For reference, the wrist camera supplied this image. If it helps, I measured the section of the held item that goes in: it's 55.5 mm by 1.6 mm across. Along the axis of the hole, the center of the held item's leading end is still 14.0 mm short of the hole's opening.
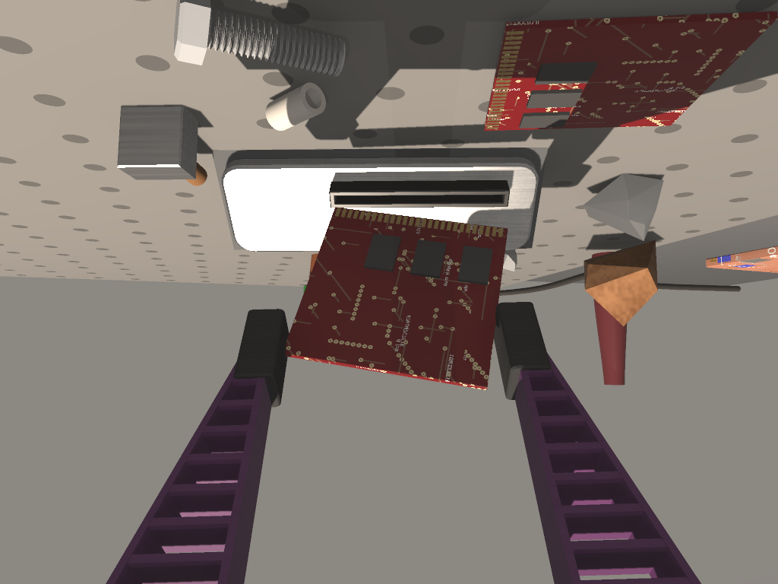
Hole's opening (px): (419, 199)
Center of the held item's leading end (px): (419, 218)
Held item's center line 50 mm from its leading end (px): (385, 355)
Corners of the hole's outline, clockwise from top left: (334, 196), (504, 195), (503, 202), (335, 203)
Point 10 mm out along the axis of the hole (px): (419, 215)
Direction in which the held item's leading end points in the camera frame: [0.21, -0.80, 0.57]
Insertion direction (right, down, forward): [0.02, -0.63, 0.78]
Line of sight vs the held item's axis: 49°
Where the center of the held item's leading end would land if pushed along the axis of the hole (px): (418, 196)
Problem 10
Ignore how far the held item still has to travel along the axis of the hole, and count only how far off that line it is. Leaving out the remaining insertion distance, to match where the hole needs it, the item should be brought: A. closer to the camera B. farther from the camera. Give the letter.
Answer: B
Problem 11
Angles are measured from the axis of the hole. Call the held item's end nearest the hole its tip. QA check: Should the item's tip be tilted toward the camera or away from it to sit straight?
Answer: The tip should be tilted 15° away from the camera.
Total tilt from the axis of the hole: 19°
